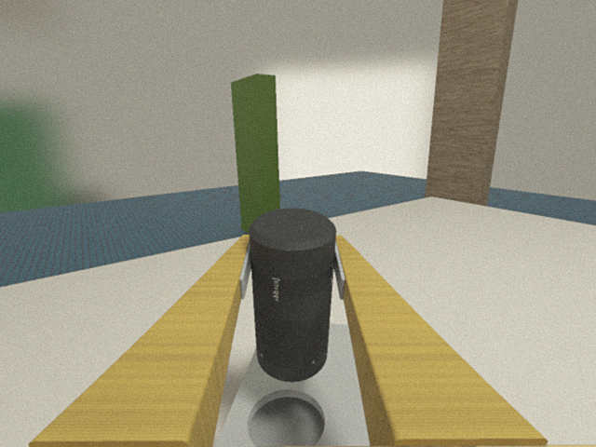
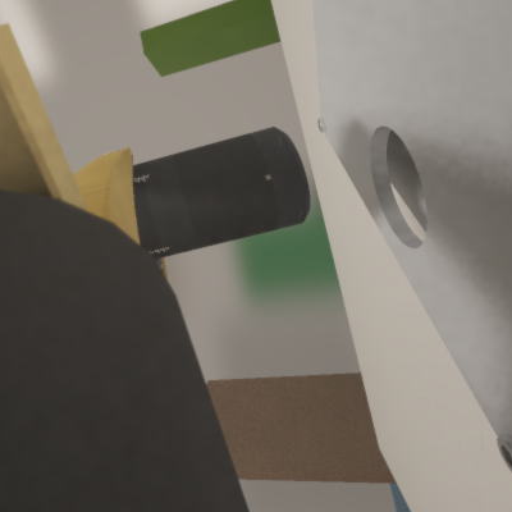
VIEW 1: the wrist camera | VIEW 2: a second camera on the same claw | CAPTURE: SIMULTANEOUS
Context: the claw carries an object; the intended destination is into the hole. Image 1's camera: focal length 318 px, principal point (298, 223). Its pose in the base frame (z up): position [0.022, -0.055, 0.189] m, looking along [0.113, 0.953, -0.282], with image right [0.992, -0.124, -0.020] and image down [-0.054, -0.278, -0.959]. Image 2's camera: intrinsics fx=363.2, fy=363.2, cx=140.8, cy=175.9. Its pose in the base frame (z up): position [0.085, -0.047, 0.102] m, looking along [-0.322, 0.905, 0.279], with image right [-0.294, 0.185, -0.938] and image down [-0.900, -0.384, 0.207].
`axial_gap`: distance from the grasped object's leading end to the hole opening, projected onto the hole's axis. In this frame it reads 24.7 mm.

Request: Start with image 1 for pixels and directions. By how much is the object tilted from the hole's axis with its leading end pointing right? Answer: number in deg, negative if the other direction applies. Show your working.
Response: Leading end at (292, 353)
50 mm back along its center line: (292, 264)
If it were straight, that would be at (289, 254)
The difference has a component of 2.8 px right
At about 2.43 px/mm, that's 2.8 / 2.43 = 1.2 mm
Its back end leans asin(1.2 / 50) = 1° that way, so its leading end points left
Answer: -1
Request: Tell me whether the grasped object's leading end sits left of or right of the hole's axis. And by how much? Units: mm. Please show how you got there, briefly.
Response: Leading end at (292, 353), hole at (286, 419)
Gap along the axis ≈ 24.7 mm
Pushed straight in, it lands at (293, 396)
Its miss has a component of 8.0 px right
Scale that way ≈ 2.13 px/mm
Offset = 8.0 / 2.13 = 3.8 mm
Answer: 3.8 mm right
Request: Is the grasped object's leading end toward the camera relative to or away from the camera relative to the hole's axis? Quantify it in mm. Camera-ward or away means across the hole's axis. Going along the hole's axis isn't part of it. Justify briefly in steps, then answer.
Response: Image 1: leading end at (292, 353), hole at (286, 419)
Image 2: leading end at (291, 173), hole at (394, 186)
Let g be the gap along the axis, d the offset away from image 1's camera, and s the offset to the right in image 1
s ≈ 3.7 mm
In image 1 it looks 25.9 mm out along the axis: 0.67 g + 0.74 d - 0.01 s = 25.9
In image 2 it looks 26.2 mm out along the axis: 0.95 g + 0.26 d - 0.16 s = 26.2
Solving: g = 24.7 mm, d = 12.7 mm
Answer: 12.7 mm away
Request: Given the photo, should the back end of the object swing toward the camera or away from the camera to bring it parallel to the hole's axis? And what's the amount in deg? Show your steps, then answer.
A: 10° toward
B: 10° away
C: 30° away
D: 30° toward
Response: If it were straight, the object would be seen about 51° from end-on
It's seen about 41° from end-on
Its back end leans 51 - 41 = 10° toward the camera, so its leading end points away from the camera
Answer: B
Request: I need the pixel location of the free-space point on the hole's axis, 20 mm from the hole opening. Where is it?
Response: (284, 383)
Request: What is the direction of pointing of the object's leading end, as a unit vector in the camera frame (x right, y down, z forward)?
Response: [-0.01, 0.90, 0.44]
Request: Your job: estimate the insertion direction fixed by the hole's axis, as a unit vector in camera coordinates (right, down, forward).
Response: [0.02, 0.96, 0.28]
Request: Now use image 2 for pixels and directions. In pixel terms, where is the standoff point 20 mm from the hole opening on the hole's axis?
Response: (318, 199)
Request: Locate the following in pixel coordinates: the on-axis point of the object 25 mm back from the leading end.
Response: (216, 192)
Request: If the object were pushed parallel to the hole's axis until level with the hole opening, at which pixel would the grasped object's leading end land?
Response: (375, 156)
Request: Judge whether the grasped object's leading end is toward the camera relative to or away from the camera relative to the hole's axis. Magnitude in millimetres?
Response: 9.1 mm away
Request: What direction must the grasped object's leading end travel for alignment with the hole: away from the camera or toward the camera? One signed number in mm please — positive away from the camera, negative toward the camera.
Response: -9.1
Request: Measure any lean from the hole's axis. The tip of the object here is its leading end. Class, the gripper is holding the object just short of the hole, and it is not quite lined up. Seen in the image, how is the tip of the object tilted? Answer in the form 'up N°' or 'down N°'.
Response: up 4°
